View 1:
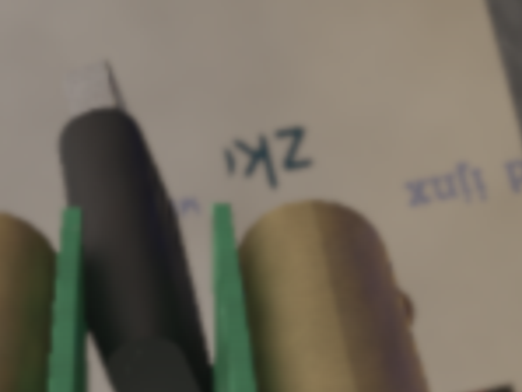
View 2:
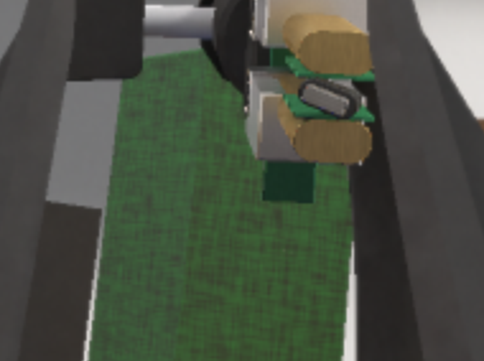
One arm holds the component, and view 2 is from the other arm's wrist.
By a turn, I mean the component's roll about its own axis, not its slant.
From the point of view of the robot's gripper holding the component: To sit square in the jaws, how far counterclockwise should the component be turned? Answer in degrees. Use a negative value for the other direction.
-18

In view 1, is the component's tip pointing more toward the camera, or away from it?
Away
